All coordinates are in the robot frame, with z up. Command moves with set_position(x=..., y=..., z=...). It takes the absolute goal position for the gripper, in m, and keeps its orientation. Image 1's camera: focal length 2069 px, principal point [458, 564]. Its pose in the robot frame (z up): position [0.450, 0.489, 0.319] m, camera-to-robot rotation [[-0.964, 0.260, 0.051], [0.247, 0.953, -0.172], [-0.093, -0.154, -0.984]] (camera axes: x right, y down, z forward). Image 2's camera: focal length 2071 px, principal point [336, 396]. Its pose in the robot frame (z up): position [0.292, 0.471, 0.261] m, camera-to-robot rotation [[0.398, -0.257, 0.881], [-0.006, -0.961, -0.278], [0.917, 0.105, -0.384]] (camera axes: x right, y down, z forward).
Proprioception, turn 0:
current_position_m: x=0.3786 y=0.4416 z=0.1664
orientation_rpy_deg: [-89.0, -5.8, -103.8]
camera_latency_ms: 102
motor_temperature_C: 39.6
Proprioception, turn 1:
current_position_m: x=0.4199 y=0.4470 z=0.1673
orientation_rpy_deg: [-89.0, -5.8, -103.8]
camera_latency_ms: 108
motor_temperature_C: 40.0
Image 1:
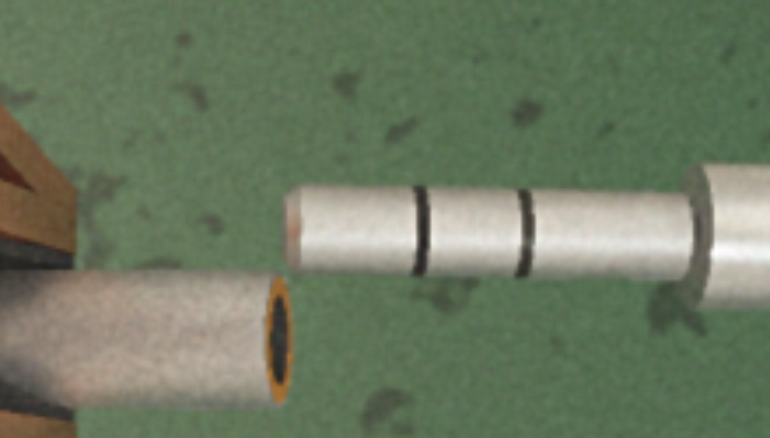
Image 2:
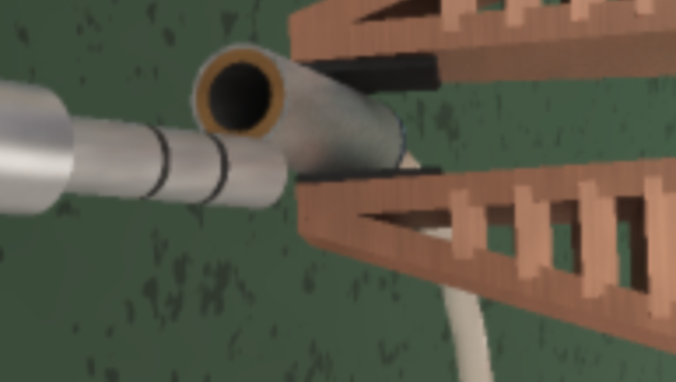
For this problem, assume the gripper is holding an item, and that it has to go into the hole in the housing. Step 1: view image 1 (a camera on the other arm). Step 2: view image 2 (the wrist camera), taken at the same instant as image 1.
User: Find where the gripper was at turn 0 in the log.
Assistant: x=0.3786 y=0.4416 z=0.1664
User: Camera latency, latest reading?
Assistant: 108 ms
